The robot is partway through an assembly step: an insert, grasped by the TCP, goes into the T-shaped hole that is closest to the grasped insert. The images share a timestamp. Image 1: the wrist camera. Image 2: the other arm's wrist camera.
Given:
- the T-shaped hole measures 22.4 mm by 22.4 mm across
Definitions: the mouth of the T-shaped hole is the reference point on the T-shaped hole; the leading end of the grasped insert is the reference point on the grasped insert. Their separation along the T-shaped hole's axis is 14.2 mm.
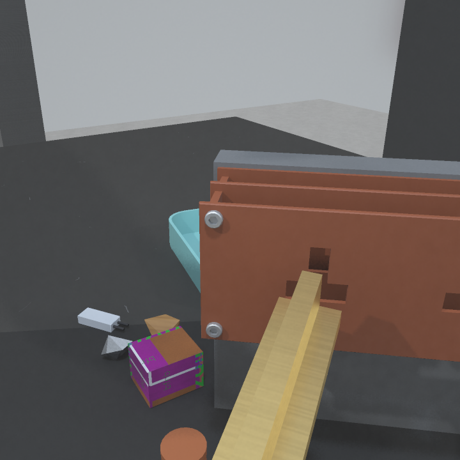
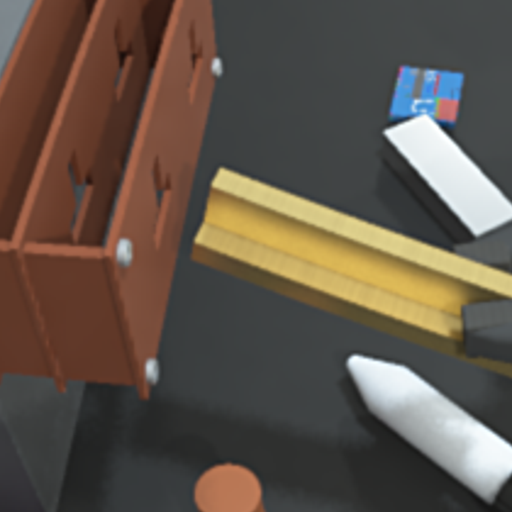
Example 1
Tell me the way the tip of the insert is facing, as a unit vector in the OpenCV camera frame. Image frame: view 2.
[-0.94, -0.34, 0.02]
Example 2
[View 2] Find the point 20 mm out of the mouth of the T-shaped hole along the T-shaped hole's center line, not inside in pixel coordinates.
[234, 196]
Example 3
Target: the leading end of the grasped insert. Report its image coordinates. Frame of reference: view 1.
[310, 296]
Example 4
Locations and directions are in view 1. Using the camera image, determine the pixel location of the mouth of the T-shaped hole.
[317, 275]
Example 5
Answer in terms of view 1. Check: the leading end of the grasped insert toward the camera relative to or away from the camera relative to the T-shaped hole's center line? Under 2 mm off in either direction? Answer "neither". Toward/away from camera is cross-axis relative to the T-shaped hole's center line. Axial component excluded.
neither
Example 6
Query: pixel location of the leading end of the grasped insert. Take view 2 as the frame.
[210, 204]
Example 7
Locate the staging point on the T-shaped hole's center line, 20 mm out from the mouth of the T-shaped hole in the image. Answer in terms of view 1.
[319, 305]
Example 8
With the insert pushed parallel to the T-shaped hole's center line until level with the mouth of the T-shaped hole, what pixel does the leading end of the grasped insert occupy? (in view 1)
[309, 275]
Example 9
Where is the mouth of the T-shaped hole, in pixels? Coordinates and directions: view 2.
[159, 192]
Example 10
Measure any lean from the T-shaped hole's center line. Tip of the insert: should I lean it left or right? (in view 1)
Left.
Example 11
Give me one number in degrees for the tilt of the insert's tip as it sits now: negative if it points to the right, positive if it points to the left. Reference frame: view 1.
-14°
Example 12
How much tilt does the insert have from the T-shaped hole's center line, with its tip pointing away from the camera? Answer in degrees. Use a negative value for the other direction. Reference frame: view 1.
-11
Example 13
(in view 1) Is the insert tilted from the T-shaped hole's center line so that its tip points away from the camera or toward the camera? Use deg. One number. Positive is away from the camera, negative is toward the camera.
-11
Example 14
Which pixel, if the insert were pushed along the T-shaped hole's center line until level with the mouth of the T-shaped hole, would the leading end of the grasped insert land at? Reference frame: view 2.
[157, 201]
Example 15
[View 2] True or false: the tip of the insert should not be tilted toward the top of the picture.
True
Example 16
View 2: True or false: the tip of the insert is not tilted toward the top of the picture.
False
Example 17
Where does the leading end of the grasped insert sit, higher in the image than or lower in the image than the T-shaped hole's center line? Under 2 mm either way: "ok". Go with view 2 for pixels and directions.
Lower
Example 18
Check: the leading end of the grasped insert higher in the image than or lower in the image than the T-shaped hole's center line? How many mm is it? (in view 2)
Lower, 2 mm
